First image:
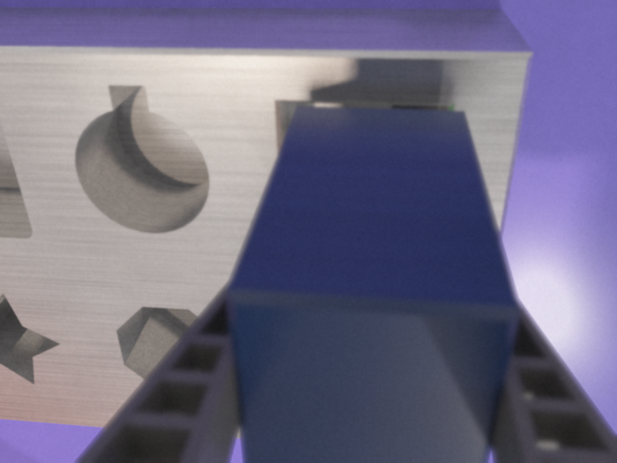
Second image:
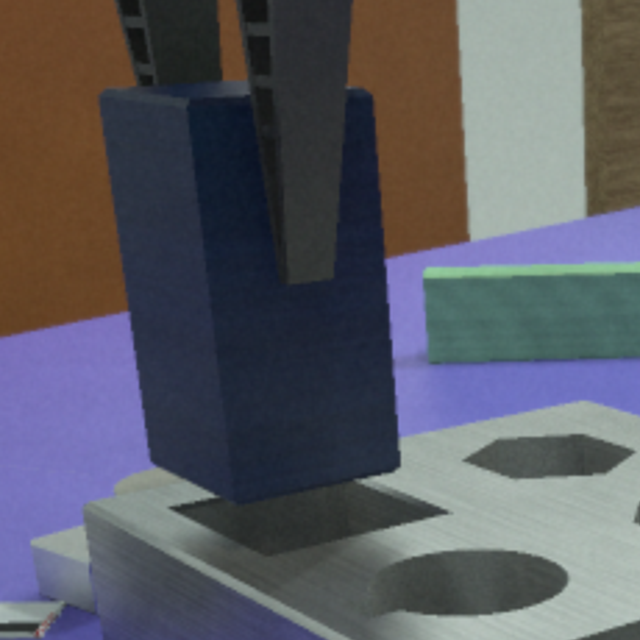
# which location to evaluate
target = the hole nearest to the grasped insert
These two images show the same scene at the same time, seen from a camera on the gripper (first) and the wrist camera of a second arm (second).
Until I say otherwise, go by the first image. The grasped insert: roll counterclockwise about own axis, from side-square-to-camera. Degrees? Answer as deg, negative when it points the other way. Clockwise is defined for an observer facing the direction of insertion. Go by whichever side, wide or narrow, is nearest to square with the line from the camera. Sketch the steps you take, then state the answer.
Across its tip, its midline runs from (304, 177) to (449, 184)
Square to the camera, that would run from (304, 177) to (449, 184)
So it's rolled about 0°
Answer: 0
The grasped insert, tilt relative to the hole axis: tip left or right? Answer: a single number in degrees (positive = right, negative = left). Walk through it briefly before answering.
Tip at (375, 181)
50 mm back along its center line: (368, 324)
If it were straight, that would be at (368, 324)
The difference has a component of 0.0 px left
At about 6.52 px/mm, that's 0.0 / 6.52 = 0.0 mm
Its tail end leans asin(0.0 / 50) = 0° that way
Answer: 0
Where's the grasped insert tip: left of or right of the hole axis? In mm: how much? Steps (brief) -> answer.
Tip at (375, 181), hole at (360, 182)
Gap along the axis ≈ 7.8 mm
Pushed straight in, it lands at (376, 166)
Its miss has a component of 14.4 px right
Scale that way ≈ 4.25 px/mm
Offset = 14.4 / 4.25 = 3.4 mm
Answer: right, 3.4 mm
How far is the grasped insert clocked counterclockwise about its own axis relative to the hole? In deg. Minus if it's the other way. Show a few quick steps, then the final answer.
Across its tip, its midline runs from (304, 177) to (449, 184)
Matched to the hole, that would run from (304, 178) to (449, 183)
So it's rolled about 1° clockwise
Answer: -1
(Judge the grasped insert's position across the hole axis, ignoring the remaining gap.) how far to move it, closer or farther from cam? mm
farther, 4.4 mm
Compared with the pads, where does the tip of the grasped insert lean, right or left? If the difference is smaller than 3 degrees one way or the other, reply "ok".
ok
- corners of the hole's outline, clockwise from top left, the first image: (279, 103), (449, 107), (434, 252), (285, 245)
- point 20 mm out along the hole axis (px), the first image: (356, 224)
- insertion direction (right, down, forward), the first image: [0.12, -0.51, 0.85]
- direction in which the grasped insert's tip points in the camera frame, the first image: [0.12, -0.51, 0.85]
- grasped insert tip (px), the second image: (275, 470)
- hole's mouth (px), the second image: (308, 510)
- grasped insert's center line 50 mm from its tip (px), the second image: (245, 193)
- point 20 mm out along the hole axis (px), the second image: (298, 406)
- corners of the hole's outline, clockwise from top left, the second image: (173, 507), (343, 471), (445, 512), (268, 554)
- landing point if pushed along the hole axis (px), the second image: (279, 510)
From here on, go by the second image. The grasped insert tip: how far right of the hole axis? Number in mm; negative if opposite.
-5.5
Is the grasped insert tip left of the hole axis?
yes
